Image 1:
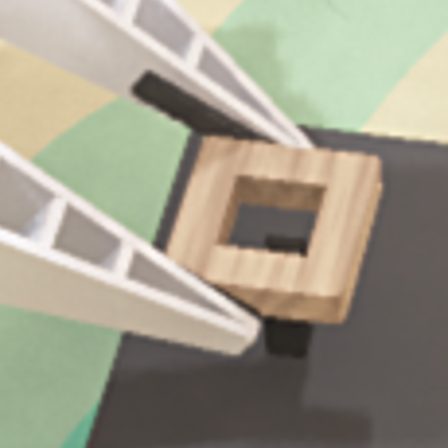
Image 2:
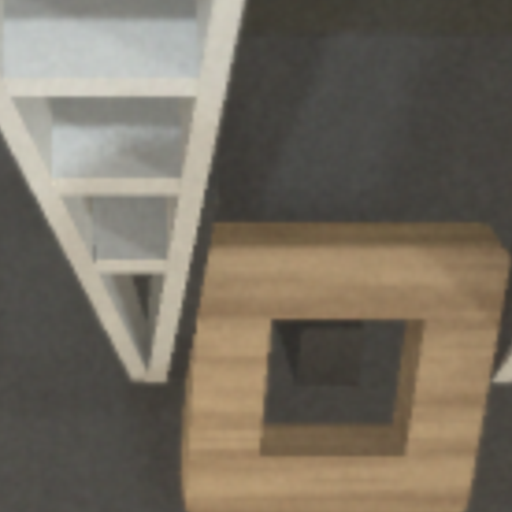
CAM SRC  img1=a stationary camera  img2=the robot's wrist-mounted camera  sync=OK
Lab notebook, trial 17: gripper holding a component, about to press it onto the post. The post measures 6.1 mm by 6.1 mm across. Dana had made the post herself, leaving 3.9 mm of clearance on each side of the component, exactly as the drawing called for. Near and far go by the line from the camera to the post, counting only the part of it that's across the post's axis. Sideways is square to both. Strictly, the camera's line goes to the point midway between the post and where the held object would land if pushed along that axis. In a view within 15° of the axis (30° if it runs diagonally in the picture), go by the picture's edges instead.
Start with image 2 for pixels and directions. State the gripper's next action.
It's lined up and straight, so slide it straight on.
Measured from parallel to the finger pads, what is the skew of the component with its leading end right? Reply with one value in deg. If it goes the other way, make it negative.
0
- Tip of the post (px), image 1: (282, 252)
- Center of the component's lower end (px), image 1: (274, 243)
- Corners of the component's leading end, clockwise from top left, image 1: (207, 164), (383, 185), (343, 326), (162, 303)
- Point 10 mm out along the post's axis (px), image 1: (277, 207)
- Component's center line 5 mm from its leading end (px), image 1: (272, 221)
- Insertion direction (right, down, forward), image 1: [-0.01, 0.78, 0.63]
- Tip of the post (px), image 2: (330, 358)
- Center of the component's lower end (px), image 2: (328, 360)
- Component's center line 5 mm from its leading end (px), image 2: (337, 382)
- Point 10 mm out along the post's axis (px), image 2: (347, 403)
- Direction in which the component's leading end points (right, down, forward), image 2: [0.00, -0.54, 0.84]
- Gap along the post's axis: 2.5 mm
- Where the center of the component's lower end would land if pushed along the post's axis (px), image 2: (324, 349)
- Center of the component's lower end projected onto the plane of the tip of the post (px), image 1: (275, 254)
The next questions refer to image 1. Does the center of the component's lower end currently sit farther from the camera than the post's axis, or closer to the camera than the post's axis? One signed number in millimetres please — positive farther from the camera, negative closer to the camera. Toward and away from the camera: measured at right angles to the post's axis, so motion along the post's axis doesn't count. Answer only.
-0.3
